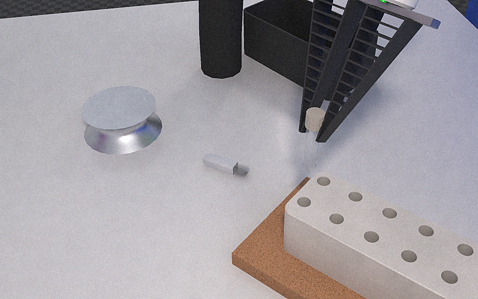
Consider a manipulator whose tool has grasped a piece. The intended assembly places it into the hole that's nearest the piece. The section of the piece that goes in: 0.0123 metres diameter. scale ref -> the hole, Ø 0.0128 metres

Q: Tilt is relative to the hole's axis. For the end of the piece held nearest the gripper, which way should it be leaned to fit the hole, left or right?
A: left
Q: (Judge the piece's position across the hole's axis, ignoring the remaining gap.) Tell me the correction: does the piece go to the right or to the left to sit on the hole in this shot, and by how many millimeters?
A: To the left, 1.7 millimeters
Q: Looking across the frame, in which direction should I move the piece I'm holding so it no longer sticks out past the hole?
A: To the left.
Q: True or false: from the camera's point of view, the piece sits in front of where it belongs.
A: False
